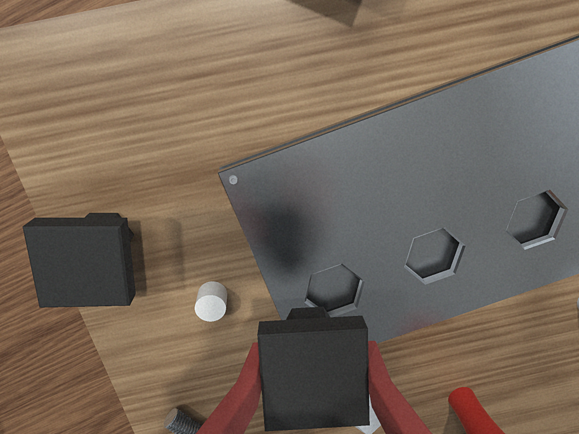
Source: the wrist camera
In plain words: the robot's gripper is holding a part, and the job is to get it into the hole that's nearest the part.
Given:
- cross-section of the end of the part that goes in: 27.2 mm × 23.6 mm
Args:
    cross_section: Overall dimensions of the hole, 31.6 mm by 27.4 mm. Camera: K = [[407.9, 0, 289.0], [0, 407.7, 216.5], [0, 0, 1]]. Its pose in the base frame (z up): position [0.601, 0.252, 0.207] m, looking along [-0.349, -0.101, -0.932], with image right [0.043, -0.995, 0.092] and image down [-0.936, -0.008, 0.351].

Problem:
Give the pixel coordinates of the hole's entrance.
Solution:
(334, 291)
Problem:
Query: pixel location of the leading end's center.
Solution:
(308, 331)
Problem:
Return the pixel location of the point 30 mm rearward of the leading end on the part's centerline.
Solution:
(313, 369)
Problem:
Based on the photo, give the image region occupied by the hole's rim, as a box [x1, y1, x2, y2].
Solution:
[307, 266, 361, 315]
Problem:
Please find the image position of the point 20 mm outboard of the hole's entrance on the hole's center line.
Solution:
(342, 313)
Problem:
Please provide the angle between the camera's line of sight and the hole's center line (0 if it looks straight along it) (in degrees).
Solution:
33°
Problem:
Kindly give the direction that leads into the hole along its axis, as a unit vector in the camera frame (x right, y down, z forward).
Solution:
[-0.09, -0.35, 0.93]
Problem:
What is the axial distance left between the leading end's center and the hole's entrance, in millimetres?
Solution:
34.8 mm
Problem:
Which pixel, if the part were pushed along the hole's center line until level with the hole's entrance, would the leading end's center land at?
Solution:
(299, 290)
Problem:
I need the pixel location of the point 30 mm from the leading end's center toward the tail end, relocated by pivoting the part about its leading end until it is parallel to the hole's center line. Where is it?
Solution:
(319, 380)
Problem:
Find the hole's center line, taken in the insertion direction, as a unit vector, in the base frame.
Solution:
[0.00, 0.00, -1.00]
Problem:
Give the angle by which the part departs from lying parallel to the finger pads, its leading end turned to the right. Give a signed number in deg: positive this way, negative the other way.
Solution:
-5
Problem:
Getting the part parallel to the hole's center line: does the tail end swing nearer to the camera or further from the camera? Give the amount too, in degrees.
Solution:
further, 10°
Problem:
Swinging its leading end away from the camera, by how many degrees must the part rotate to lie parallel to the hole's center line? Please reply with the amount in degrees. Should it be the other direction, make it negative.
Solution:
-10
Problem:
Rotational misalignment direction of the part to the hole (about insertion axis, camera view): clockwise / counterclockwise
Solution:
clockwise
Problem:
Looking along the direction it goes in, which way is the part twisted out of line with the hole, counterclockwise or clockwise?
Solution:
It's twisted 17° clockwise out of line.
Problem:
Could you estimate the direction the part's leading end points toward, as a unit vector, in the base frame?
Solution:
[-0.15, -0.08, -0.98]
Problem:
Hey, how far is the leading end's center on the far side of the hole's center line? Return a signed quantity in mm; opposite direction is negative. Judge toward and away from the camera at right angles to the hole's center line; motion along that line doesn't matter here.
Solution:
-7.0
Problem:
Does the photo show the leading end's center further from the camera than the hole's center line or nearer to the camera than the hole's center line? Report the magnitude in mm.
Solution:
nearer, 7.0 mm
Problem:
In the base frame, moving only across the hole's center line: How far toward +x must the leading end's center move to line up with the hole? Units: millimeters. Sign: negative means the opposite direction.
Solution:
-1.2
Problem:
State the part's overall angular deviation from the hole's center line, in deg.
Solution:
10°
